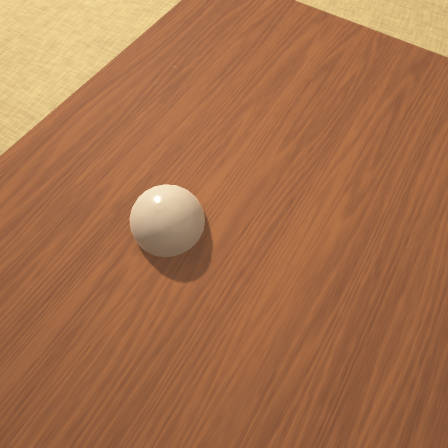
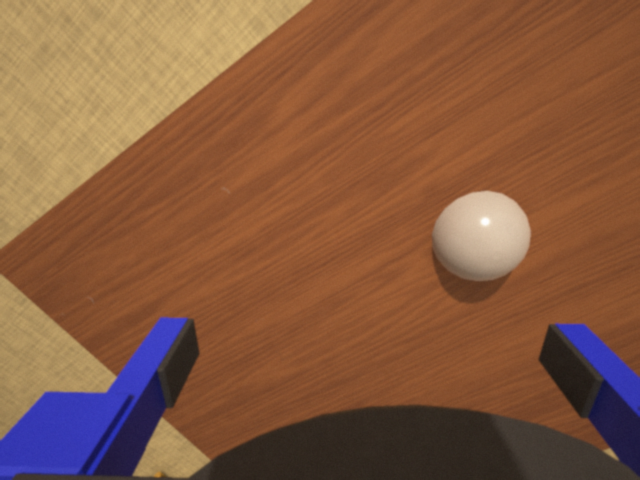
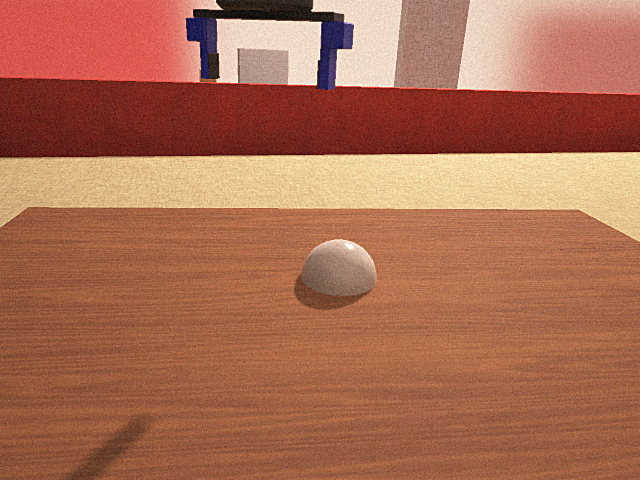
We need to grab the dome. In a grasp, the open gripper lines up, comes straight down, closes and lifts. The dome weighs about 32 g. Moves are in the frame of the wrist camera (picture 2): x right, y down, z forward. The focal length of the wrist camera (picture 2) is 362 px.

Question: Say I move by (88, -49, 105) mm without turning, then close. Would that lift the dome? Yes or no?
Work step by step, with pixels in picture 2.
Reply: Open fingertips: (411, 202) and (584, 202)
Their height above the table: 18 mm
Way in: clear.
The fingers overlap it by 1 mm from their tips.
They only catch its edge, so the first finger pushes it aside.
Answer: No
